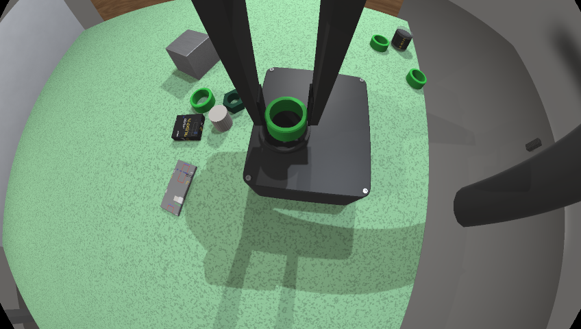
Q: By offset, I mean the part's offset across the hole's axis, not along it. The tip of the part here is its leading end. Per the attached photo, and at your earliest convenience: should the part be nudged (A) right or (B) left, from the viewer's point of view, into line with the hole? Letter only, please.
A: B
